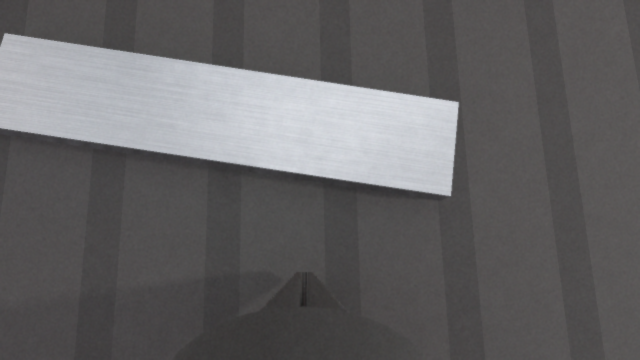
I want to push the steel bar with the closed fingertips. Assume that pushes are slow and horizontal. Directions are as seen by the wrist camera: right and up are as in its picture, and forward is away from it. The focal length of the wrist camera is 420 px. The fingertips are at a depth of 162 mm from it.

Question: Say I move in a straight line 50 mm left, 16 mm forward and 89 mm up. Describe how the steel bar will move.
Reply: It slides along with almost no turn.

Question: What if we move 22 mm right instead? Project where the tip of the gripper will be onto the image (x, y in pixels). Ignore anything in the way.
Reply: [362, 276]

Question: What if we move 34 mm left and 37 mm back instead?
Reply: [187, 304]

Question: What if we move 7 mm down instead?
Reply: [304, 294]

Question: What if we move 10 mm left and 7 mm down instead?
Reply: [279, 295]

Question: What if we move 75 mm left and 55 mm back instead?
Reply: [4, 325]

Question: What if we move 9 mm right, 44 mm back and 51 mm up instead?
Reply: [329, 130]
